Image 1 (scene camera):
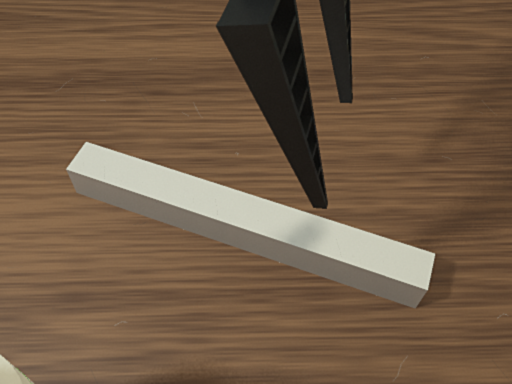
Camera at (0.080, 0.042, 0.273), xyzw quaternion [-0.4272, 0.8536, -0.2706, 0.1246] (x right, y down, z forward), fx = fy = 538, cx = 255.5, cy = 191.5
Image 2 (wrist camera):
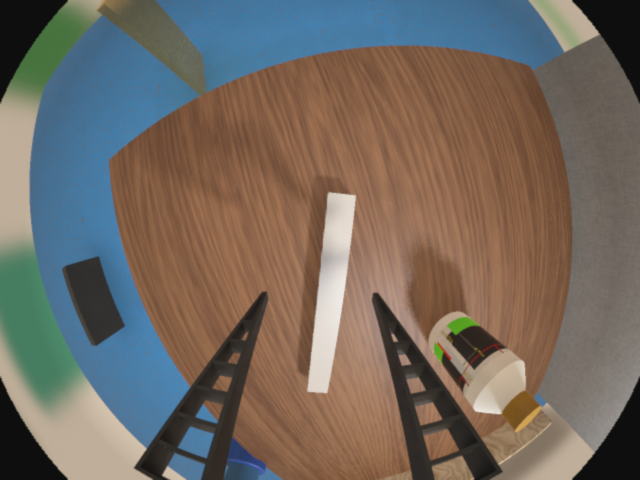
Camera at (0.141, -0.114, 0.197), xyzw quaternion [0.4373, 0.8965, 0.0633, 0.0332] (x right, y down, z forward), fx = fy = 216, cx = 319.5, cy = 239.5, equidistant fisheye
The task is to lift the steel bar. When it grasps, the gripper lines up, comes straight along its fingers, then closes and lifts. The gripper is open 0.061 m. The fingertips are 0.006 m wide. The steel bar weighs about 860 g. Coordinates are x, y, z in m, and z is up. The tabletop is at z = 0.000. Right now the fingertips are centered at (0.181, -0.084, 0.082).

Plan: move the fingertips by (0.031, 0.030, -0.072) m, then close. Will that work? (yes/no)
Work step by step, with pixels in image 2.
Open fingertips: (292, 307) and (356, 308)
Their height above the table: 0.010 m
Way in: clear.
The fingers overlap it by 0.015 m from their tips.
Width at the pads: 0.022 m
Once gripped, the pads press on it about 5° from head-on.
Weight: about 860 g
Center of mass: (327, 308)
The pads can hold that.
Answer: yes
